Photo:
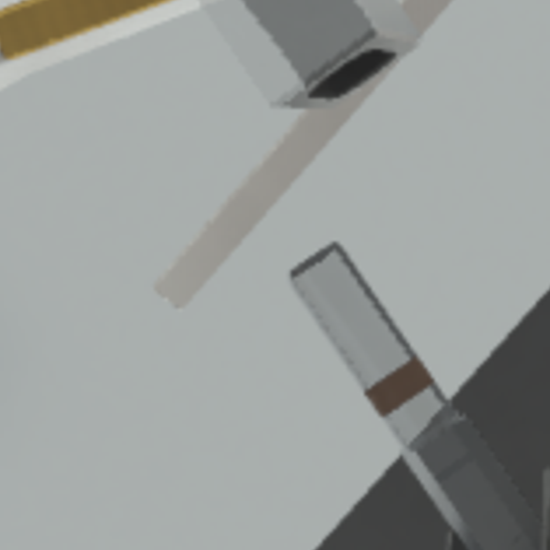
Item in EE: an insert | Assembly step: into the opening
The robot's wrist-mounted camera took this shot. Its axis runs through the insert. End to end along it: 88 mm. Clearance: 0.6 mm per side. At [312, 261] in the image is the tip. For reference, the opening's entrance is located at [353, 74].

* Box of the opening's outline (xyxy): [311, 51, 393, 96]
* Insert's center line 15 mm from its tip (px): [427, 428]
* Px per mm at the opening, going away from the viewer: 2.8
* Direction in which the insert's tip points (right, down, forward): [-0.57, -0.82, -0.01]
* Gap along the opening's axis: 9 mm
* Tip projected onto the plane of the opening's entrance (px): [241, 157]
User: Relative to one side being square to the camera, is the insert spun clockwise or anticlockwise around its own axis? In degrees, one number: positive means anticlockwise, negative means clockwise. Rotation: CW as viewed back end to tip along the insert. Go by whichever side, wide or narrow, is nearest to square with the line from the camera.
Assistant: -5
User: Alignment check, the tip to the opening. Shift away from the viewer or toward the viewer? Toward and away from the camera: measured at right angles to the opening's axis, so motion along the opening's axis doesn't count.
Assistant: Toward
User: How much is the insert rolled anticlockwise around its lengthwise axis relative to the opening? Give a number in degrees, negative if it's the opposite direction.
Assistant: -24
